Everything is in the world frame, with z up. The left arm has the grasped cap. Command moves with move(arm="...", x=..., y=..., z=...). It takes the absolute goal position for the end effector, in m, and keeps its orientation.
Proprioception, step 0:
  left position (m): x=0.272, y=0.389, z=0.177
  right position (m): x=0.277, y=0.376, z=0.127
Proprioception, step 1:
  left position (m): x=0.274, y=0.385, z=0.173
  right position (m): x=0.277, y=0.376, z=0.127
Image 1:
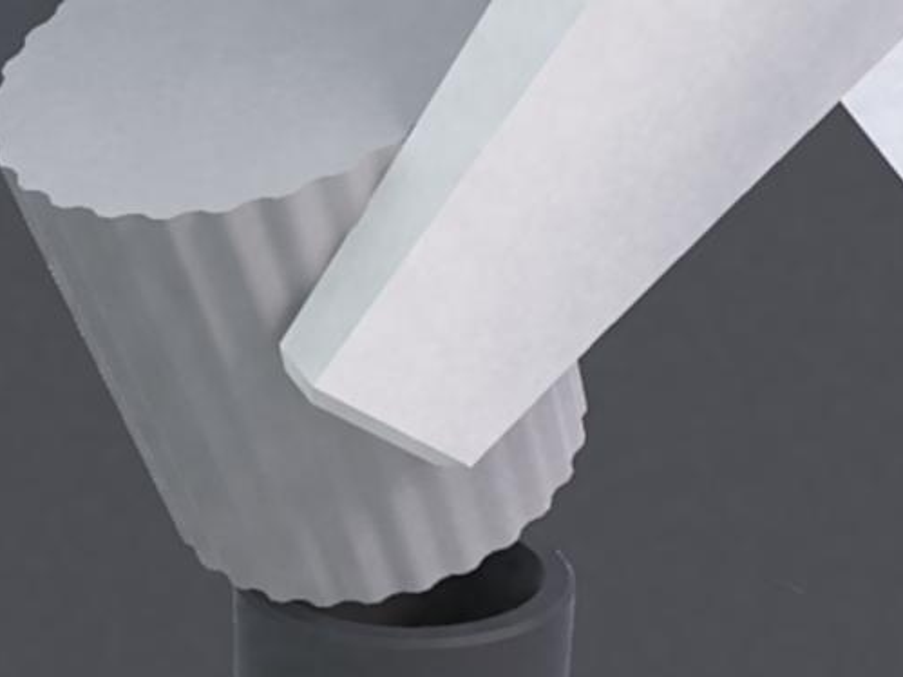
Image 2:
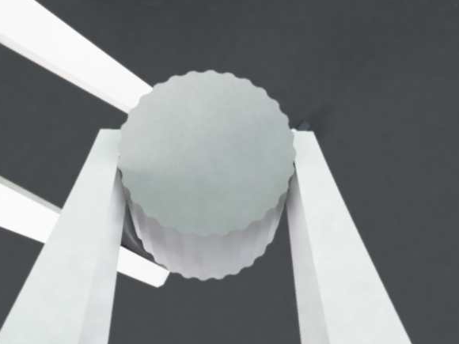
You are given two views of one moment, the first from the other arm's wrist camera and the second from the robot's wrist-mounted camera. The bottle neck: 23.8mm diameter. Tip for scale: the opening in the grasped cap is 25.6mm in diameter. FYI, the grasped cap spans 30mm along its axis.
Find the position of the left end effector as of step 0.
x=0.272, y=0.389, z=0.177

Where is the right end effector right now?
x=0.277, y=0.376, z=0.127
